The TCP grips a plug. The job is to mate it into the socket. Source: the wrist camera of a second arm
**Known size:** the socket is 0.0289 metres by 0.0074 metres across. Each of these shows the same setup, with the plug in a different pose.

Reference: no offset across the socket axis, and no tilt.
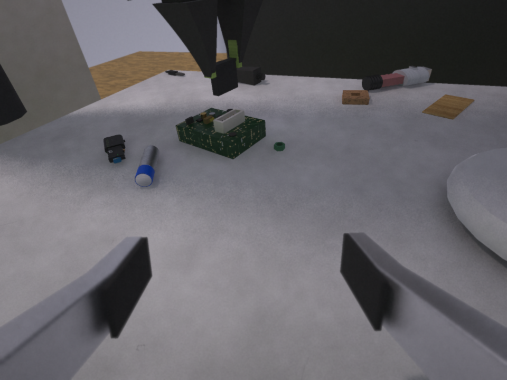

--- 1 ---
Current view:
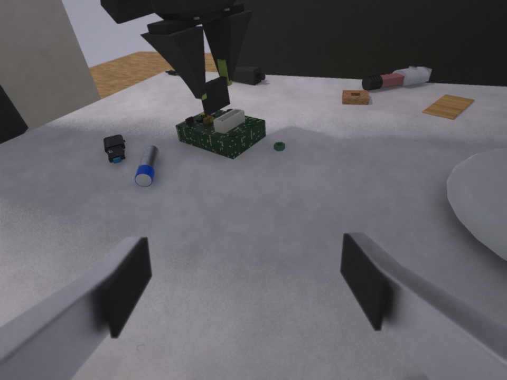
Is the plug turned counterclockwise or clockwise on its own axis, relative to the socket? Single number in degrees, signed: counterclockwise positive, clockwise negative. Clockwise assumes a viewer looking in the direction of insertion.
-4
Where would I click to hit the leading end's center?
(217, 108)
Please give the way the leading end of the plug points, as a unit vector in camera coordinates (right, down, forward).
[0.10, 0.77, 0.63]
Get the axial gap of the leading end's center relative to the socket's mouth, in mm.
9 mm

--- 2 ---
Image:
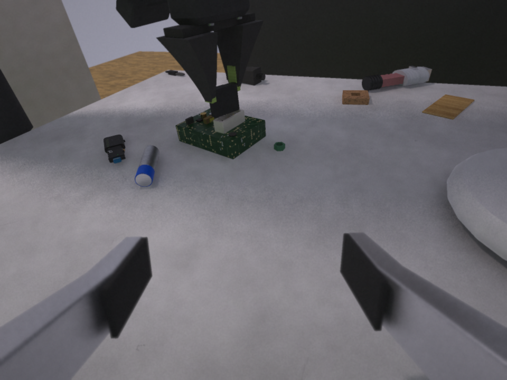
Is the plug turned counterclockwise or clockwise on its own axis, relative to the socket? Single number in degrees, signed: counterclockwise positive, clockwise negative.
-17
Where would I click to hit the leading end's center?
(225, 113)
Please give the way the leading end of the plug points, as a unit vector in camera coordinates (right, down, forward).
[0.08, 0.79, 0.61]
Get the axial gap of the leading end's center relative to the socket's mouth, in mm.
2 mm

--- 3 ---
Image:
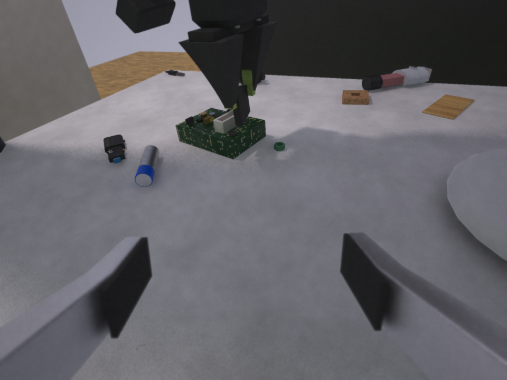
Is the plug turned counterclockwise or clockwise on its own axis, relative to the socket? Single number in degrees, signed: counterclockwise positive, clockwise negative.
22
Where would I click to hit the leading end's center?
(243, 118)
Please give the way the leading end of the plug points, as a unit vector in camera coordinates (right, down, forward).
[0.13, 0.75, 0.65]
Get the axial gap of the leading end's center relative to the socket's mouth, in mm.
1 mm
